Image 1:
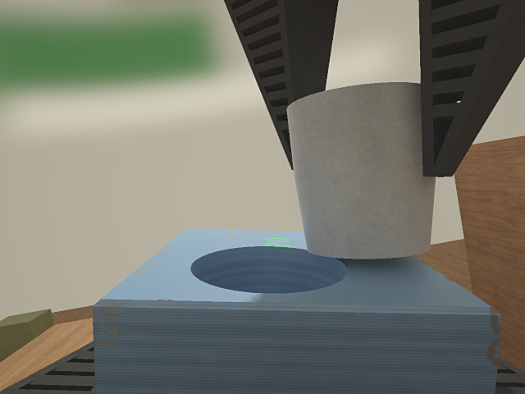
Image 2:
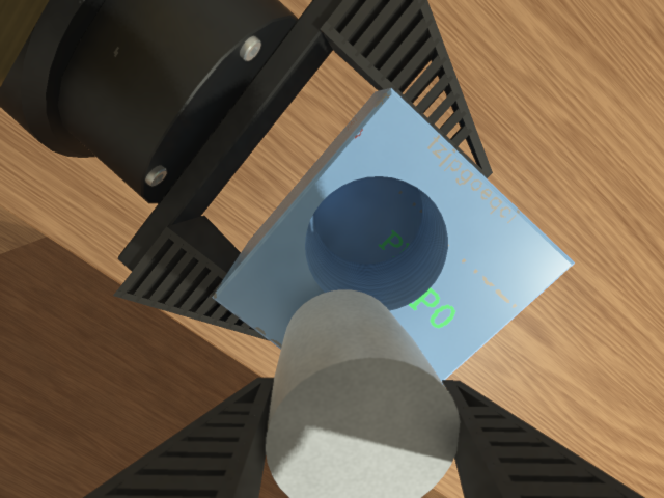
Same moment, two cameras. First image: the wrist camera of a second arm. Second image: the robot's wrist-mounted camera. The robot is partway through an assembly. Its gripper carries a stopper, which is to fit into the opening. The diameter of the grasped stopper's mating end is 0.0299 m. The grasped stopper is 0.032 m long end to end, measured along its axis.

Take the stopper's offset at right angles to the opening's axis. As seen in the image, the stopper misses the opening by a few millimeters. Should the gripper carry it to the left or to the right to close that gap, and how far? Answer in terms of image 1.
To the left, 20 mm

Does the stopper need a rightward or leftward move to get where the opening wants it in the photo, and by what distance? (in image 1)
Leftward, 20 mm

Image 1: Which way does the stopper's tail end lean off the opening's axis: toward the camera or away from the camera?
Away

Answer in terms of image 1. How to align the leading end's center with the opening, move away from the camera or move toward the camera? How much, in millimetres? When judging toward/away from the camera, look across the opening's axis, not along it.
Toward, 12 mm

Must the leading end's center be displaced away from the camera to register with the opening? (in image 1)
No

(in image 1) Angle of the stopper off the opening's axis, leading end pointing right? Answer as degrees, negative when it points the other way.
5

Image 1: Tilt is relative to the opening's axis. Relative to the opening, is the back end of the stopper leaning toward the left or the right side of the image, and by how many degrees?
Toward the left side, 5 degrees

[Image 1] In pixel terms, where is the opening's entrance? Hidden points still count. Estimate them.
(268, 264)

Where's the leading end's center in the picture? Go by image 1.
(365, 247)

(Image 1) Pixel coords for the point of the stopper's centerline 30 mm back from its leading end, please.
(358, 112)

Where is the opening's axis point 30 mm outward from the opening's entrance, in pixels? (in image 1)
(270, 111)

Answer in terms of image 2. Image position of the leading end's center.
(341, 342)

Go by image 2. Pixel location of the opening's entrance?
(376, 247)

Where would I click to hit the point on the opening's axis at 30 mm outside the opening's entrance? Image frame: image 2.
(391, 308)

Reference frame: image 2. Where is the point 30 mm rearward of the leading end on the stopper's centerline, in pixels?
(363, 435)

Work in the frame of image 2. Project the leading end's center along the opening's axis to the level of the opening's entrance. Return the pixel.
(341, 338)

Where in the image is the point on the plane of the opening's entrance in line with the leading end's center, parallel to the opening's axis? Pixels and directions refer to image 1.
(365, 254)

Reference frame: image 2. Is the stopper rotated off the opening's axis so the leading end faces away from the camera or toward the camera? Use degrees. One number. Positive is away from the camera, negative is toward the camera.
-1

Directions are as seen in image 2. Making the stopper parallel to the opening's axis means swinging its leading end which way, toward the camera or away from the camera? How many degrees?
Away, 1°
